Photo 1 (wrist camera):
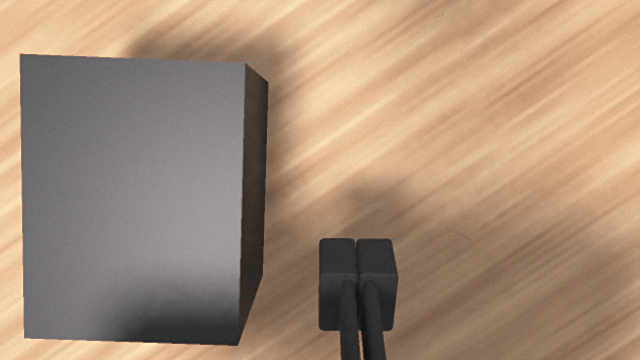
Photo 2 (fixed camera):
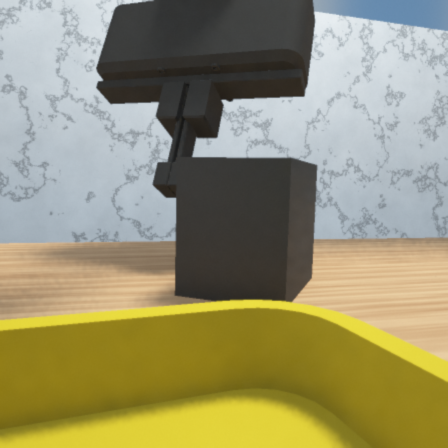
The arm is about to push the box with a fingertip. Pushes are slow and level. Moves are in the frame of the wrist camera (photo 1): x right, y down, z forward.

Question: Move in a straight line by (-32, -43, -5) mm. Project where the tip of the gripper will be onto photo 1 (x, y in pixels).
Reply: (226, 95)

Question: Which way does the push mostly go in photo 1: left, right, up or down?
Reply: up

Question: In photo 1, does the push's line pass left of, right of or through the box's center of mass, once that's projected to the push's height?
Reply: Right of it

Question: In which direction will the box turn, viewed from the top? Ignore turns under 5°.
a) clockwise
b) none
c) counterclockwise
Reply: c

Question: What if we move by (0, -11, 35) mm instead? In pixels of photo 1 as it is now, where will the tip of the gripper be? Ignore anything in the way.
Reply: (347, 215)

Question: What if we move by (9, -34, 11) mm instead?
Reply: (384, 137)

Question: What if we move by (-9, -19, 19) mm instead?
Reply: (319, 188)

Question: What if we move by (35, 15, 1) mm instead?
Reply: (490, 321)
